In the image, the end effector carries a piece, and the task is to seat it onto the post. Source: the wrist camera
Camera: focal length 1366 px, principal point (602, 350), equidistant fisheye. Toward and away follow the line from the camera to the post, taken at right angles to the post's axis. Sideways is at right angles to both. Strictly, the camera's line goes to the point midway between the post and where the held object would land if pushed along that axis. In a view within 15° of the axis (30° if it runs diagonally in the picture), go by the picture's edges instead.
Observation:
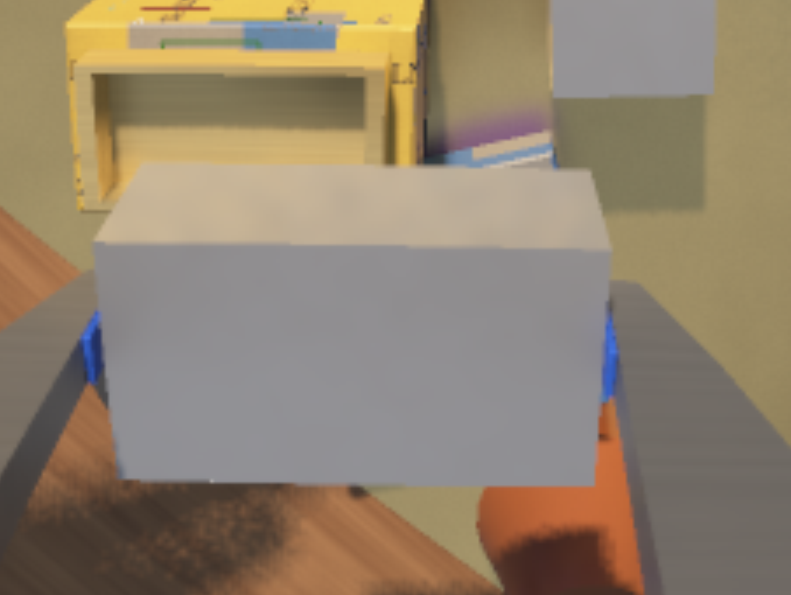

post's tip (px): (227, 139)
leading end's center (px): (364, 275)
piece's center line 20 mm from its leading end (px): (352, 358)
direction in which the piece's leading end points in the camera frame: [-0.10, -0.45, 0.89]
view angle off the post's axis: 21 degrees
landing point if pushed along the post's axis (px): (391, 150)
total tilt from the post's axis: 1 degree
